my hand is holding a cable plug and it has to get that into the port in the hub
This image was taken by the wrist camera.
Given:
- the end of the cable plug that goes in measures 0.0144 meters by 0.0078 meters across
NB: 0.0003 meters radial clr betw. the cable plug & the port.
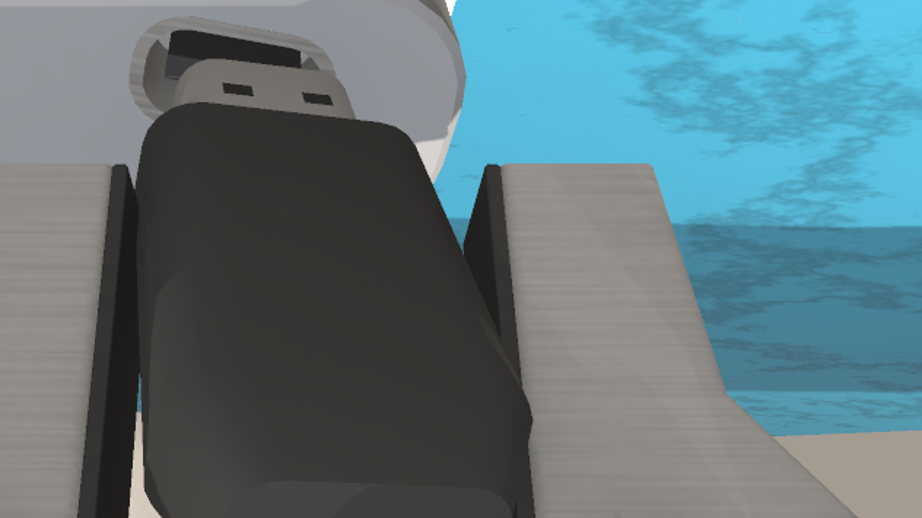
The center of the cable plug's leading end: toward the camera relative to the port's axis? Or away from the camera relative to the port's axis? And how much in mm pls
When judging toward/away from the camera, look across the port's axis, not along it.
Away, 0.5 mm
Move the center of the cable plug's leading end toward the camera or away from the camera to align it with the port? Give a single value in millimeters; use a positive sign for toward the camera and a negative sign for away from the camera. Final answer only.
0.5
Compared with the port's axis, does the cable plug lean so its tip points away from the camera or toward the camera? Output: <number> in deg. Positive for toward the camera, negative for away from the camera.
-0.8
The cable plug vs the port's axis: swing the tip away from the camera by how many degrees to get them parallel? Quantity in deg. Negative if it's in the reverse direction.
-0.8
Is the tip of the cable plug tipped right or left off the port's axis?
Left
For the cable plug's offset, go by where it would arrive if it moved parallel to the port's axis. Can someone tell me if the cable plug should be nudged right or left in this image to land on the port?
It should be nudged left.
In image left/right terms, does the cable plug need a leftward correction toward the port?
Yes
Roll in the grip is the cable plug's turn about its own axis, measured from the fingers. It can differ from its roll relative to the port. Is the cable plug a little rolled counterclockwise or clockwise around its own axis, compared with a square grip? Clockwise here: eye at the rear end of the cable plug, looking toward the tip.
Clockwise
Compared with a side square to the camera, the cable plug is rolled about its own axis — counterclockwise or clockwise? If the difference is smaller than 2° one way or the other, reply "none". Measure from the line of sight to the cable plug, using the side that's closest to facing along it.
Clockwise
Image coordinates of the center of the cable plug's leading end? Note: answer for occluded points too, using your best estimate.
(260, 105)
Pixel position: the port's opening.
(232, 82)
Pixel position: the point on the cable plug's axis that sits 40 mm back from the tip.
(346, 475)
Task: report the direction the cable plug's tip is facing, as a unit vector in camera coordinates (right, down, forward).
[-0.15, -0.49, 0.86]
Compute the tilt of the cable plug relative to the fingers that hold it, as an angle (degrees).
30.3°
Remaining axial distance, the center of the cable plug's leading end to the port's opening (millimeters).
2.9 mm
